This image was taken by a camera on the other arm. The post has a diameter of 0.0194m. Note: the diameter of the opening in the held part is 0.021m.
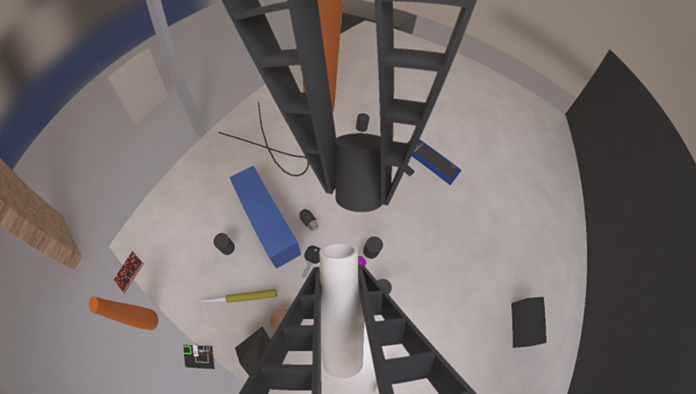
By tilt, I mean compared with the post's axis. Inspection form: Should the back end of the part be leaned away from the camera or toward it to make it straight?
The back end should be leaned 17° away from the camera.
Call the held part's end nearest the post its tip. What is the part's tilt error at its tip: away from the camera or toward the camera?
The tip is off by 17° away from the camera.
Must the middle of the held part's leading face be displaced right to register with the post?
No
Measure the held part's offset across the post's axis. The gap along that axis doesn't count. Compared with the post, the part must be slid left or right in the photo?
Left
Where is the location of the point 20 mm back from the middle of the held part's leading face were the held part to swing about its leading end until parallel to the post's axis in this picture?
(359, 159)
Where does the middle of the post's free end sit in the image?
(338, 250)
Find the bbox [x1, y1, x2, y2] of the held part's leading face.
[335, 187, 384, 212]
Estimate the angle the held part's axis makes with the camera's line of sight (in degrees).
59
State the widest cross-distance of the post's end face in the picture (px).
39
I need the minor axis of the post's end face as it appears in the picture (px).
16
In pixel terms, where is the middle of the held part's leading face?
(359, 198)
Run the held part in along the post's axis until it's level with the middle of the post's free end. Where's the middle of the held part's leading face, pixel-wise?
(359, 241)
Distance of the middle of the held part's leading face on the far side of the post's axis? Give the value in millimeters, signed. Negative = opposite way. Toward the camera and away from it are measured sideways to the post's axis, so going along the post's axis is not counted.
11.0
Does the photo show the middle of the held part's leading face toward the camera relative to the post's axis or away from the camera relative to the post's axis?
Away
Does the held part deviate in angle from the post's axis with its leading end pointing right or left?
Left
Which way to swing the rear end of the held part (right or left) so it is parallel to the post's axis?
Left
